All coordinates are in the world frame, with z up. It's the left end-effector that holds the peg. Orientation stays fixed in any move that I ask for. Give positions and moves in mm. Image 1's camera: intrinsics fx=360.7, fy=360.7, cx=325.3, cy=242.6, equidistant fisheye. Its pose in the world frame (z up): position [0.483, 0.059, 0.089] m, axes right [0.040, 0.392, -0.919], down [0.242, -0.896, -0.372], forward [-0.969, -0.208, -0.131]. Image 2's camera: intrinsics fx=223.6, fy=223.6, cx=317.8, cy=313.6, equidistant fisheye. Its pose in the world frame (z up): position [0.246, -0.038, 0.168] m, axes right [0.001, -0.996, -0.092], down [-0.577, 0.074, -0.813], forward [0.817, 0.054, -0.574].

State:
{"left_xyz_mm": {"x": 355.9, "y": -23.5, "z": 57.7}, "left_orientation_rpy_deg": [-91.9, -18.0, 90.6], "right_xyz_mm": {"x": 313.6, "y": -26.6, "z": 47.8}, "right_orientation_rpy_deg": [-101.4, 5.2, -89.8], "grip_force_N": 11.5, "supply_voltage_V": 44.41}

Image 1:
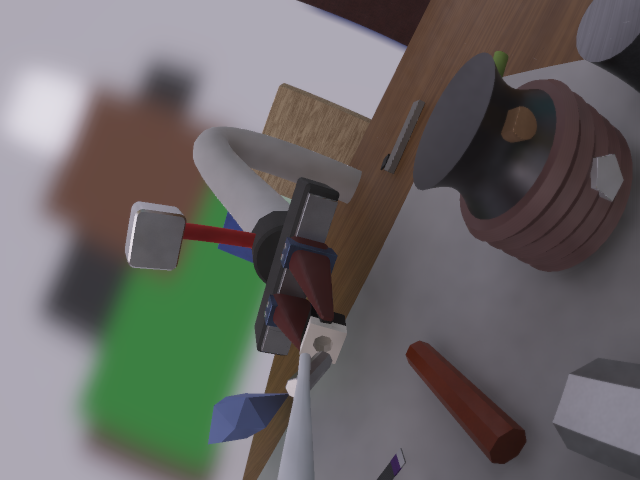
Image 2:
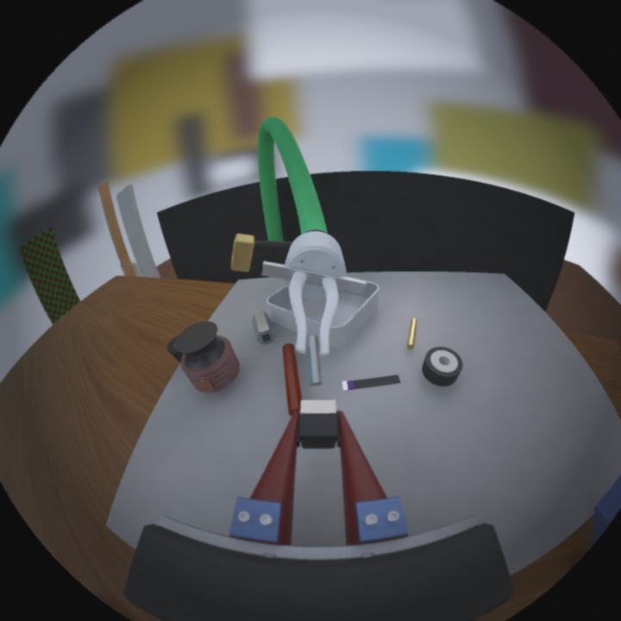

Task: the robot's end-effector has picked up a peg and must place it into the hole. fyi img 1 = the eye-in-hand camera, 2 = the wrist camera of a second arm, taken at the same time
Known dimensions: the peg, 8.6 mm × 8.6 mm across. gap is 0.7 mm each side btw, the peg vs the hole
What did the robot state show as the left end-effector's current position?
{"x": 355.9, "y": -23.5, "z": 57.7}
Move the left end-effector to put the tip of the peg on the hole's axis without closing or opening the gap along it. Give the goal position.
{"x": 355.9, "y": -25.0, "z": 57.2}
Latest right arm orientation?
[-101.4, 5.2, -89.8]
